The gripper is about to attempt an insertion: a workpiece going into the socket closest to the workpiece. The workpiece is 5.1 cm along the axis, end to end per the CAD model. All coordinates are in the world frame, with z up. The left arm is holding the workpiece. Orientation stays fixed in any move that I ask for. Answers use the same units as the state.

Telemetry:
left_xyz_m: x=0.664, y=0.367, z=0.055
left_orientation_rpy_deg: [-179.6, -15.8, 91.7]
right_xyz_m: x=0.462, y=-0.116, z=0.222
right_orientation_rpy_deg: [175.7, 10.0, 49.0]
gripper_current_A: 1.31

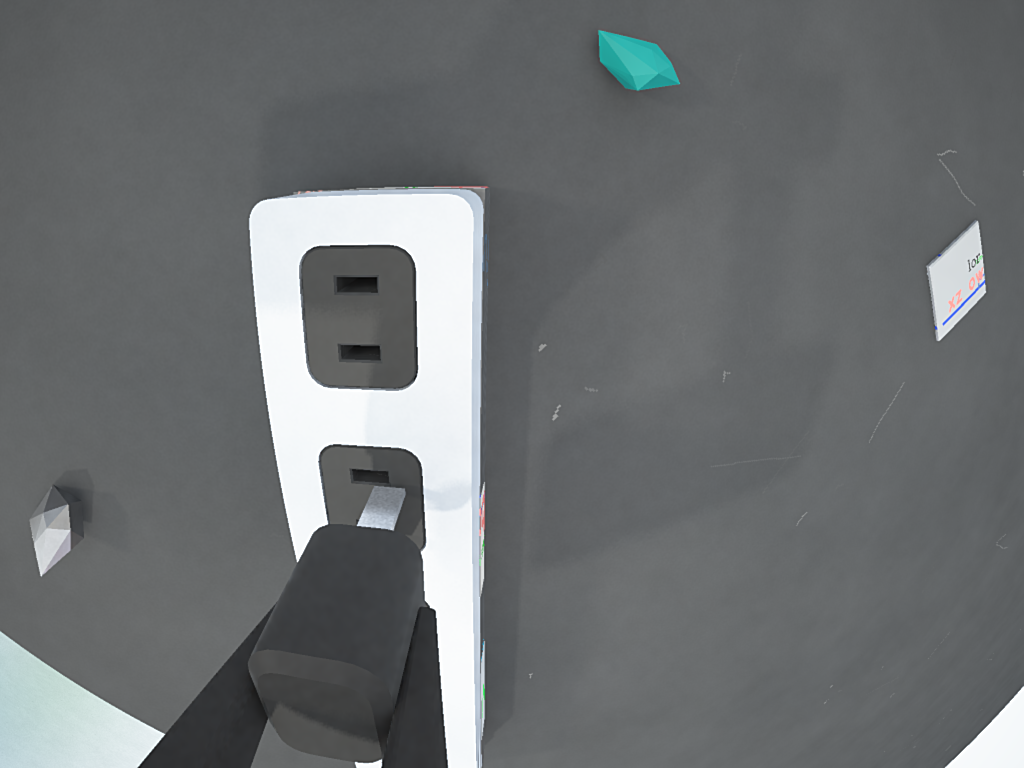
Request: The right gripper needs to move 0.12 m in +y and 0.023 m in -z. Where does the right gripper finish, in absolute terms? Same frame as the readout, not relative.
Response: x=0.462, y=0.004, z=0.199

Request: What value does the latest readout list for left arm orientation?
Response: [-179.6, -15.8, 91.7]
